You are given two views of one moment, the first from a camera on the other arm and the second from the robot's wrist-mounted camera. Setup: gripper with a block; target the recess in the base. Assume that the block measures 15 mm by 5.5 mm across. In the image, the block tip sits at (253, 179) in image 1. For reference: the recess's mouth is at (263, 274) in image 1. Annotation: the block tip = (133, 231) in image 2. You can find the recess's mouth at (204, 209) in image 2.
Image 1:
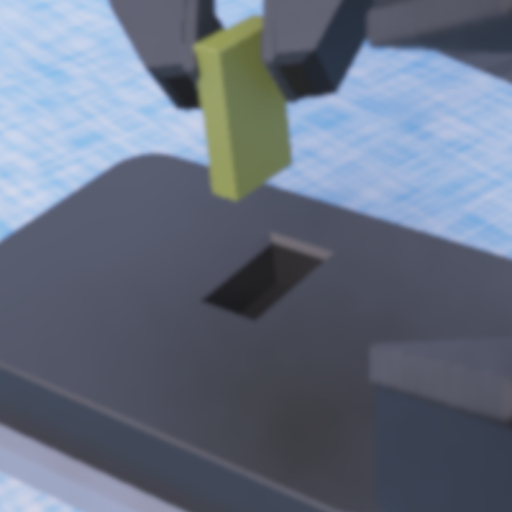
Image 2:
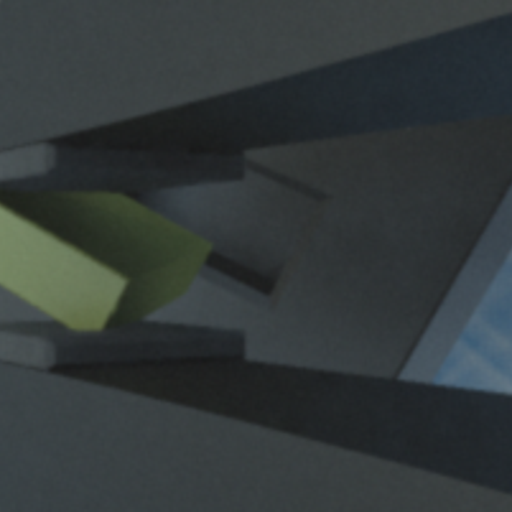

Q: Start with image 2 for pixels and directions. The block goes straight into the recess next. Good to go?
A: No. Turn the block 3 degrees counterclockwise, as seen from its tail end. Then slide it straight in.
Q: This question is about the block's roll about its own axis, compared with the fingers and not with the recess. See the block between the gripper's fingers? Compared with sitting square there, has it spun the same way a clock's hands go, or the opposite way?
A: It has spun the same way as a clock's hands, by 30°.
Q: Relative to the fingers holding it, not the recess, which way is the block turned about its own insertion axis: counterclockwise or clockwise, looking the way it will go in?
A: Clockwise
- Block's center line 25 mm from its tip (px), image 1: (238, 46)
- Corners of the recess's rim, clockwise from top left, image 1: (199, 295), (271, 236), (325, 254), (253, 315)
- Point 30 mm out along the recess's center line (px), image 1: (246, 129)
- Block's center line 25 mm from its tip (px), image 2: (39, 258)
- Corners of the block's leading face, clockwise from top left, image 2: (81, 171), (214, 244), (186, 293), (57, 219)
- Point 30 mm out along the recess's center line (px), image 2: (120, 233)
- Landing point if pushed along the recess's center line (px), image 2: (189, 215)
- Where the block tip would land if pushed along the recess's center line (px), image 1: (264, 279)
